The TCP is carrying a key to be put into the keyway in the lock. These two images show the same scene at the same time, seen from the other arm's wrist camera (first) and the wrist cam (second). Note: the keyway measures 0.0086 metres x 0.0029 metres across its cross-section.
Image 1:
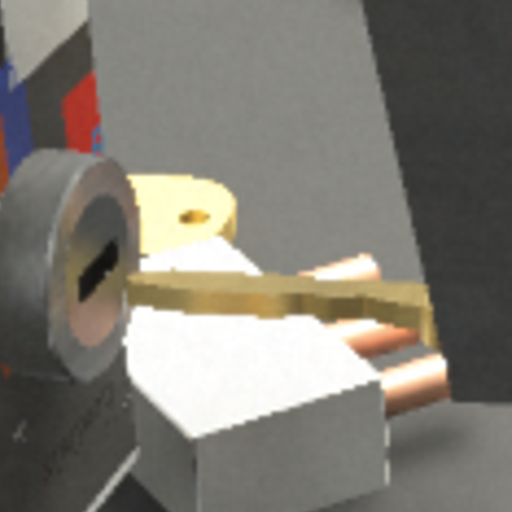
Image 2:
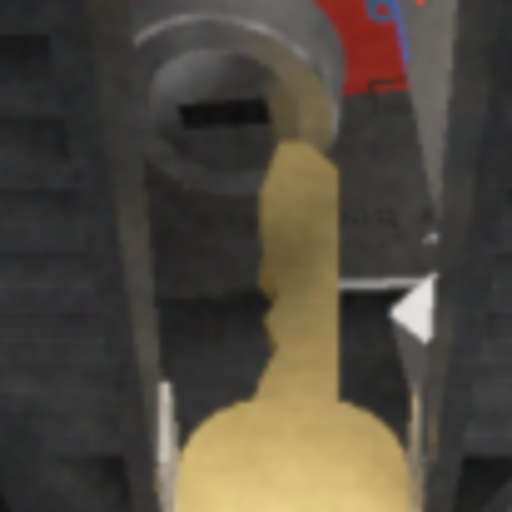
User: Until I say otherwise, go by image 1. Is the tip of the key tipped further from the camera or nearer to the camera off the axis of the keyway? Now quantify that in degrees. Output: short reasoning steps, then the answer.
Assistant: If it were straight, the key would be seen about 67° from end-on
It's seen about 74° from end-on
Its tail end leans 74 - 67 = 7° further from the camera, so its tip points nearer to the camera
Answer: Nearer, 7°
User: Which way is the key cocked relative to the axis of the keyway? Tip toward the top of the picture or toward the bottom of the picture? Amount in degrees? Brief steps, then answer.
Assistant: Tip at (130, 289)
20 mm back along its center line: (340, 302)
If it were straight, that would be at (332, 315)
The difference has a component of 13.6 px toward the top of the picture
At about 10.86 px/mm, that's 13.6 / 10.86 = 1.3 mm
Its tail end leans asin(1.3 / 20) = 4° that way, so its tip points toward the bottom of the picture
Answer: Down, 4°
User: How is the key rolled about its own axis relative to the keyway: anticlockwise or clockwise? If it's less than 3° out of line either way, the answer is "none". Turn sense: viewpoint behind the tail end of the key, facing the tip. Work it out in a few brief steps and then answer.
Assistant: Across its tip, its midline runs from (129, 276) to (130, 301)
Matched to the keyway, that would run from (129, 278) to (131, 300)
So it's rolled about 13° clockwise
Answer: Clockwise
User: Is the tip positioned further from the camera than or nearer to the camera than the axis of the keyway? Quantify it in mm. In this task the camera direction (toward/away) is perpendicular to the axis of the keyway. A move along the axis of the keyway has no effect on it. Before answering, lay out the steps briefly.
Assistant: Image 1: tip at (130, 289), keyway at (97, 270)
Image 2: tip at (293, 152), keyway at (224, 113)
Let g be the gap along the axis, d the offset away from image 1's camera, and s the offset downward in image 1
s ≈ 1.3 mm
In image 1 it looks 3.2 mm out along the axis: 0.92 g + 0.4 d = 3.2
In image 2 it looks 6.8 mm across the axis (right is positive): 0.99 d - 0.14 s = 6.8
Solving: g = 0.4 mm, d = 7.1 mm
Answer: Further, 7.1 mm
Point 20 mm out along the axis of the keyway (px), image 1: (304, 297)
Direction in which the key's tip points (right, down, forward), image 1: [-0.99, -0.07, 0.11]
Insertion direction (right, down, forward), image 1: [-0.97, -0.14, 0.22]
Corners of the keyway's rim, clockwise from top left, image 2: (175, 104), (266, 96), (273, 122), (184, 129)
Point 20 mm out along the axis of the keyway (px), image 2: (193, 297)
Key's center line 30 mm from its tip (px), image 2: (293, 427)
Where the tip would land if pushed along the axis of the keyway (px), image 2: (293, 149)
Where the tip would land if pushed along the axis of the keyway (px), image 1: (127, 288)
